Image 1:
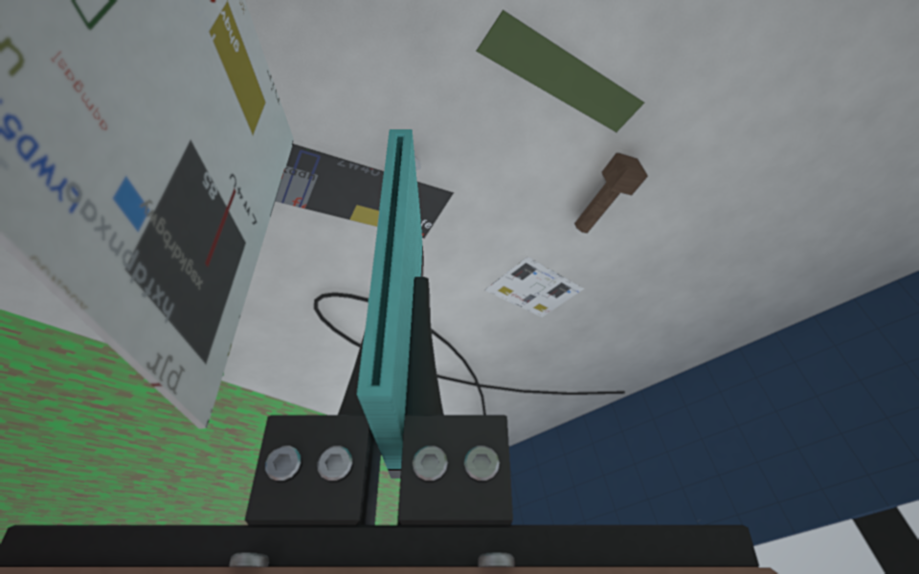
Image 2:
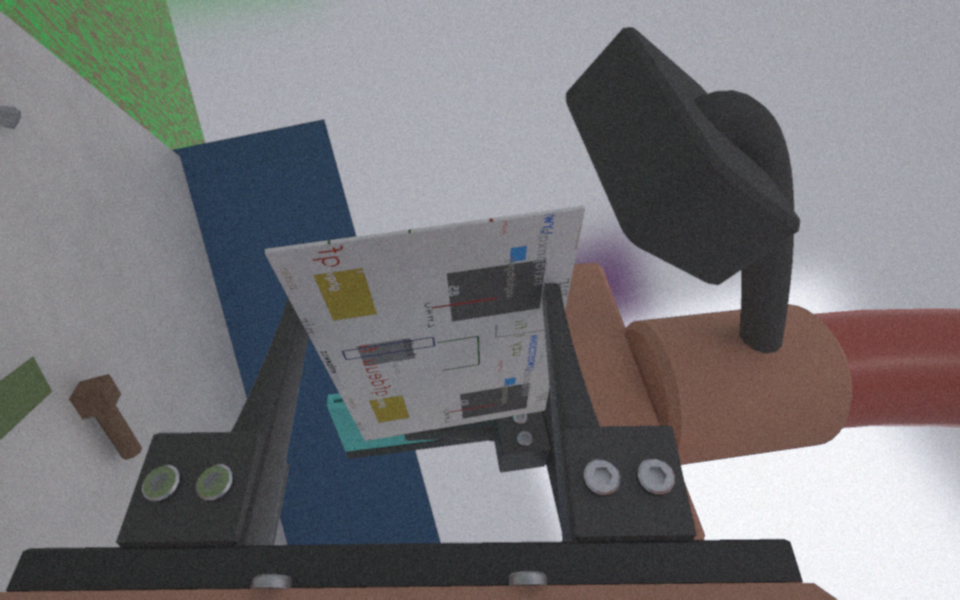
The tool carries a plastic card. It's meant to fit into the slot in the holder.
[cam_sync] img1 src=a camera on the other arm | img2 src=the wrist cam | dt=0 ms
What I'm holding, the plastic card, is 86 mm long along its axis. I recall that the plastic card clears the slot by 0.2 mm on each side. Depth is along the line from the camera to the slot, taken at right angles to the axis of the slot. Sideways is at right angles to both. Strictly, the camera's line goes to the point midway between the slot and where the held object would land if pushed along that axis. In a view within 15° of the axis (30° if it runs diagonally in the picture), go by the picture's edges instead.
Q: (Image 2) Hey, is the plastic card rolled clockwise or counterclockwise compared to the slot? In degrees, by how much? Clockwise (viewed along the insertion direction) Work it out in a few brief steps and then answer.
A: Across its leading end, its midline runs from (369, 438) to (539, 410)
Matched to the slot, that would run from (369, 437) to (540, 411)
So it's rolled about 1° counterclockwise
=> Counterclockwise, 1 degree
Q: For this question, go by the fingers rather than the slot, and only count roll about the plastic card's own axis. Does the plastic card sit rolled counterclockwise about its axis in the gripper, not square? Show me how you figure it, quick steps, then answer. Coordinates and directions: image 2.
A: Across its leading end, its midline runs from (369, 438) to (539, 410)
Square in the fingers, that would run from (370, 425) to (541, 423)
So it's rolled about 9° counterclockwise
=> Yes
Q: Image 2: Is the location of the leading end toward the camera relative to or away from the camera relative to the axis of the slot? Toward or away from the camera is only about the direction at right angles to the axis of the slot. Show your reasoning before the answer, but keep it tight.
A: Image 2: leading end at (455, 424), slot at (417, 390)
Image 1: leading end at (257, 252), slot at (389, 237)
Let g be the gap along the axis, d the offset away from image 2's camera, and s the offset to the right in image 2
s ≈ 11.2 mm
In image 2 it looks -11.3 mm out along the axis: 0.48 g + 0.88 d - 0.06 s = -11.3
In image 1 it looks 0.8 mm out along the axis: 0.66 g - 0.19 d - 0.73 s = 0.8
Solving: g = 8.7 mm, d = -16.8 mm
=> Toward
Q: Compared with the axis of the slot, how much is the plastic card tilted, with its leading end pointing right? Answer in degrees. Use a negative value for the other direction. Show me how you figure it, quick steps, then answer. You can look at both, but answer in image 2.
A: Leading end at (455, 424)
50 mm back along its center line: (443, 338)
If it were straight, that would be at (456, 328)
The difference has a component of 13.0 px left
At about 4.47 px/mm, that's 13.0 / 4.47 = 2.9 mm
Its back end leans asin(2.9 / 50) = 3° that way, so its leading end points right
=> +3
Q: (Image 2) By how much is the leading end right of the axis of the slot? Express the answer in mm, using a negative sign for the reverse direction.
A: +11.2
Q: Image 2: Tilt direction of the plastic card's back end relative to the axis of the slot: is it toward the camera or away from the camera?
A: Toward
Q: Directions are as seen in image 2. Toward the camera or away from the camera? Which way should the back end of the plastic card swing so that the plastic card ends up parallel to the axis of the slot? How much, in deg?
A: Away, 3 degrees
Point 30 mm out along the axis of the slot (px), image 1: (363, 80)
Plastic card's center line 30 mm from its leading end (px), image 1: (152, 52)
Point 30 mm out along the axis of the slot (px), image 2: (411, 339)
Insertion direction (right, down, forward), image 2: [-0.04, 0.61, 0.79]
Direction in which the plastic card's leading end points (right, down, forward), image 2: [0.02, 0.57, 0.82]
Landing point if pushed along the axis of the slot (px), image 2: (455, 436)
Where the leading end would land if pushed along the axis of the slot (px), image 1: (275, 287)
